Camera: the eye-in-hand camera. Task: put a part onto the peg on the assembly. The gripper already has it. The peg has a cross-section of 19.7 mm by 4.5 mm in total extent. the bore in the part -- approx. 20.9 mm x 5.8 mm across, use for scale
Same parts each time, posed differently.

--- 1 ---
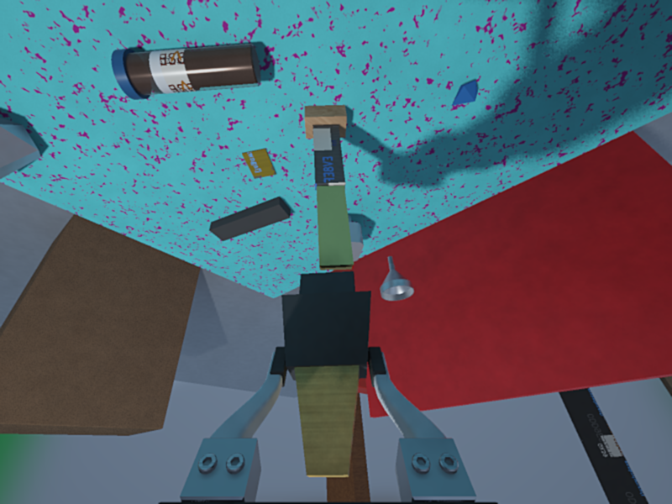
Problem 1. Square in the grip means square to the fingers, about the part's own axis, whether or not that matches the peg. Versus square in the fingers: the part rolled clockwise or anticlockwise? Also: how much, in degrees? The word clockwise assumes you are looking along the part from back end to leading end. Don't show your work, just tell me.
5 degrees anticlockwise
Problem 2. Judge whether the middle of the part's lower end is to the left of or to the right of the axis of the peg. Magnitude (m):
0.0052 m left
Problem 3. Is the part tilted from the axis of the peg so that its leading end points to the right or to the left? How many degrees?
3 degrees right
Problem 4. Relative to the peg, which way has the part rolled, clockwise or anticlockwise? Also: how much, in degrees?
5 degrees anticlockwise

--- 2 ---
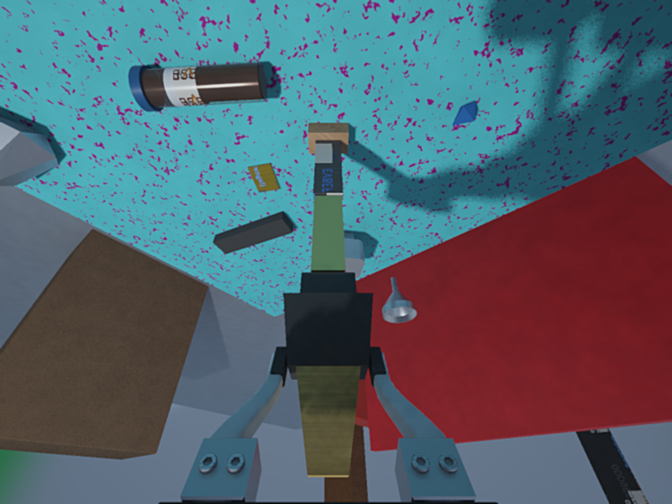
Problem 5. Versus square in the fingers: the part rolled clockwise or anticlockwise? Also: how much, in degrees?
0 degrees
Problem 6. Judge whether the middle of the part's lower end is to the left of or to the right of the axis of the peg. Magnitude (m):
0.0000 m
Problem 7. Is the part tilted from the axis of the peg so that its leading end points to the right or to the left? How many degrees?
0 degrees
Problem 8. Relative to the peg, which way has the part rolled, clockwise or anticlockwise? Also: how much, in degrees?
0 degrees

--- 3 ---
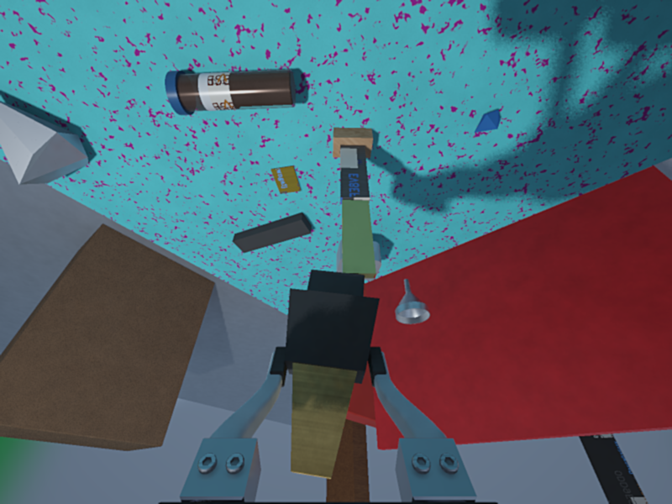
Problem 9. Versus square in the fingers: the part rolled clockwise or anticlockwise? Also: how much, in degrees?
0 degrees
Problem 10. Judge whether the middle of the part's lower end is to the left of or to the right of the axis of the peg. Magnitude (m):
0.0124 m left
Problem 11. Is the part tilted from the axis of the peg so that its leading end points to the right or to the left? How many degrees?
6 degrees right
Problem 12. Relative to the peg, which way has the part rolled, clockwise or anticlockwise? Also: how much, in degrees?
0 degrees

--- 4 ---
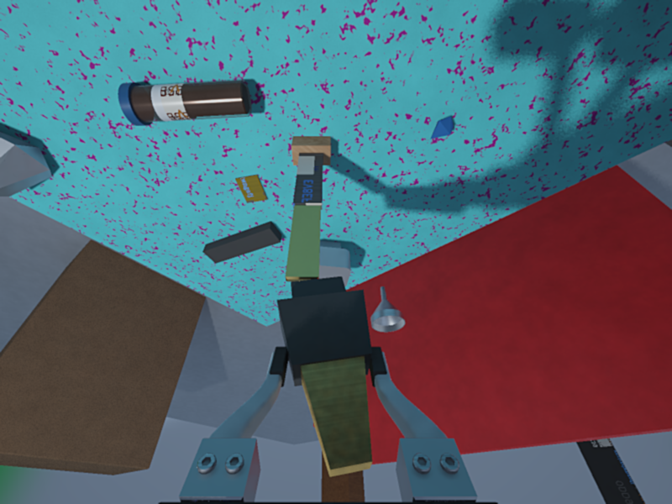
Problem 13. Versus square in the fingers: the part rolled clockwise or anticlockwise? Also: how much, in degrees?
1 degree clockwise
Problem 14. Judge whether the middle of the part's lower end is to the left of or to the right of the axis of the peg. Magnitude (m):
0.0086 m right
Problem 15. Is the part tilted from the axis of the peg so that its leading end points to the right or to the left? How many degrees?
9 degrees left
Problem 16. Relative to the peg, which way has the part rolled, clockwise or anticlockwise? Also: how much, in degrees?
1 degree clockwise

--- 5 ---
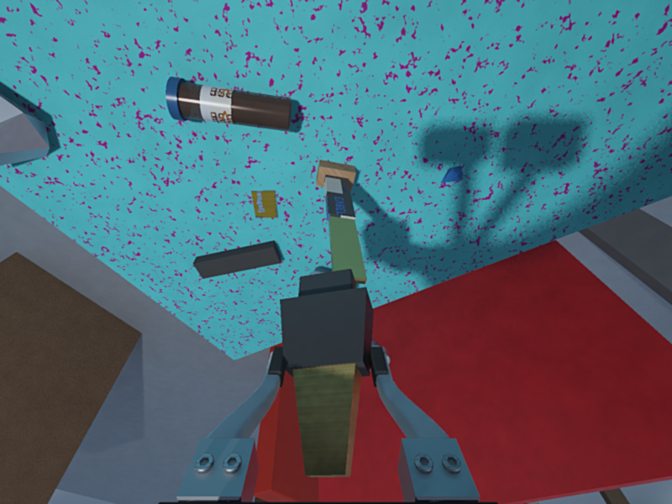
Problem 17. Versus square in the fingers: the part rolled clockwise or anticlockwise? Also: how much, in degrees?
15 degrees anticlockwise
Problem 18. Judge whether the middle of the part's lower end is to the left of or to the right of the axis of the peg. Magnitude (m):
0.0123 m left
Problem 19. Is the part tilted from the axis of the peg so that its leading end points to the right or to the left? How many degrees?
3 degrees right
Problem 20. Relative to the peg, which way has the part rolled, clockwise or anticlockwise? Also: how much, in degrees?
26 degrees anticlockwise

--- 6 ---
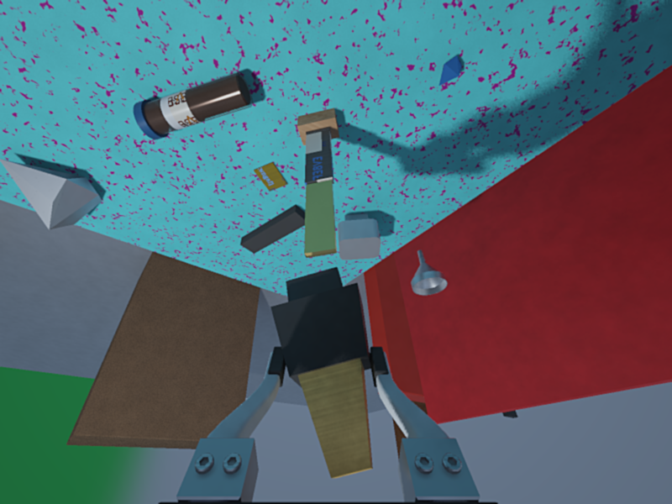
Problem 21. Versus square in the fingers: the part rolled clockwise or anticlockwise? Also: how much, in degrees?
12 degrees anticlockwise
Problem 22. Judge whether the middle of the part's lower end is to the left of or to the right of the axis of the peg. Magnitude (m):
0.0039 m left
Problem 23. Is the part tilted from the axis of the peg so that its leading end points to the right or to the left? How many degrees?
9 degrees left
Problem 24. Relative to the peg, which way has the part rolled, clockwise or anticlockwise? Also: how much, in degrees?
1 degree clockwise

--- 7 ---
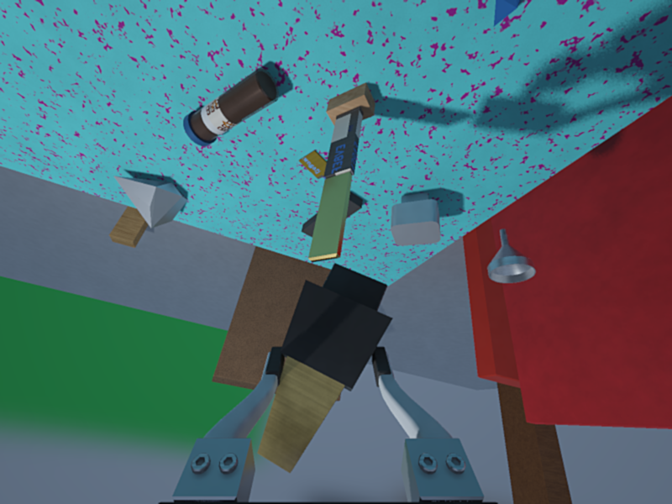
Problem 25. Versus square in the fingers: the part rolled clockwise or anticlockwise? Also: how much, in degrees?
2 degrees anticlockwise
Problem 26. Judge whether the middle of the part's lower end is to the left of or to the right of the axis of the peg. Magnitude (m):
0.0212 m right
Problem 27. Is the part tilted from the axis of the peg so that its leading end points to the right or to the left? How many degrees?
17 degrees right
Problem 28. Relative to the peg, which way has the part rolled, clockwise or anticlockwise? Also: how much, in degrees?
29 degrees clockwise

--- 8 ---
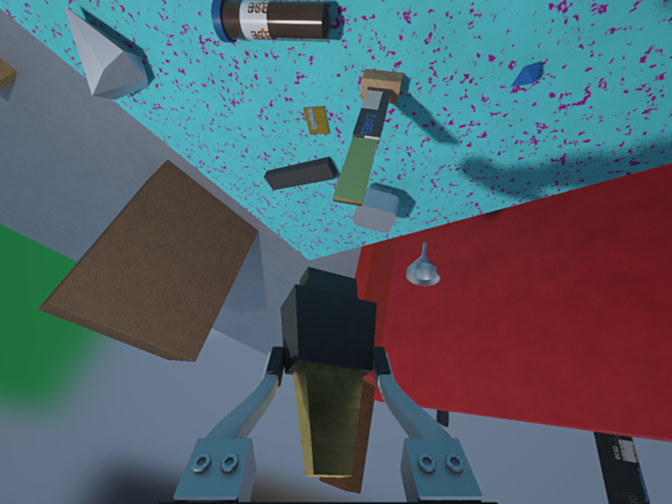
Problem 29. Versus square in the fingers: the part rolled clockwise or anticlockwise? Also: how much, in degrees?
23 degrees clockwise
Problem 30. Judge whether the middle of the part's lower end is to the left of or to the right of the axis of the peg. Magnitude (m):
0.0017 m right
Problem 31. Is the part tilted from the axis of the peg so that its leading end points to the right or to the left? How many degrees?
13 degrees left
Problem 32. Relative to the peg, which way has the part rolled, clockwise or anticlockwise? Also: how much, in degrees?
23 degrees clockwise
